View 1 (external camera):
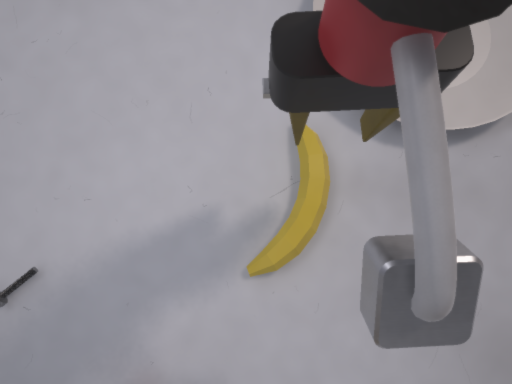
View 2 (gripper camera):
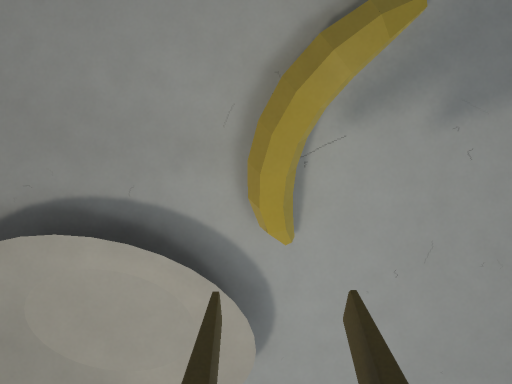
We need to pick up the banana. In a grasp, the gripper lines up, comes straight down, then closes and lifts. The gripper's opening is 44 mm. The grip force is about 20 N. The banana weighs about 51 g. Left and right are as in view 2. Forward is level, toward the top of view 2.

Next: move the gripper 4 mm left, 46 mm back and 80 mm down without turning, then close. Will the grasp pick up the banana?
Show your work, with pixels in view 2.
Open fingertips: (229, 246) and (299, 245)
Their height above the table: 10 mm
Way in: clear.
The fingers overlap it by 4 mm from their tips.
They meet a corner or a slope.
That's too steep for friction to hold.
Answer: No.

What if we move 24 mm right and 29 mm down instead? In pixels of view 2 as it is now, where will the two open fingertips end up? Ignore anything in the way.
(283, 248) and (386, 247)
